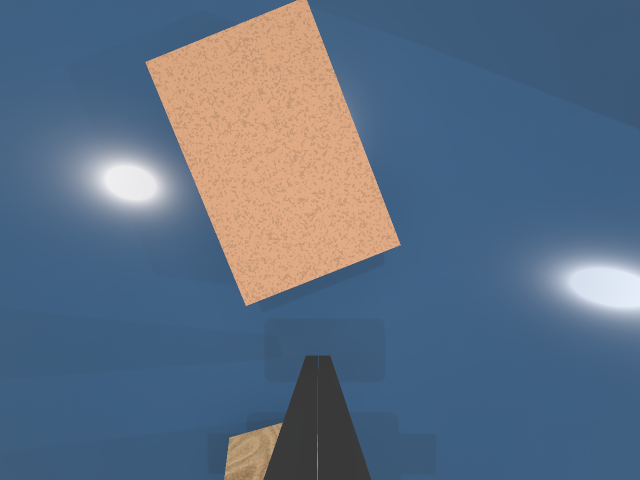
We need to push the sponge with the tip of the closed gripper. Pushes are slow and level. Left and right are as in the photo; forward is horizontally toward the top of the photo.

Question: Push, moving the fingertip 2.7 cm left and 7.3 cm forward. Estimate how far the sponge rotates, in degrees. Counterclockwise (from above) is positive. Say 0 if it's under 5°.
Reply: -16

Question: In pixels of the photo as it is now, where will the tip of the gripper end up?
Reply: (261, 214)

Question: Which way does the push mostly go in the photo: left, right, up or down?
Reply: up

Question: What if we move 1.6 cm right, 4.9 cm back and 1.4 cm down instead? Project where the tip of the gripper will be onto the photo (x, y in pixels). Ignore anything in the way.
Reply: (348, 438)

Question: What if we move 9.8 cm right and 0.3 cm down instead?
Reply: (514, 361)
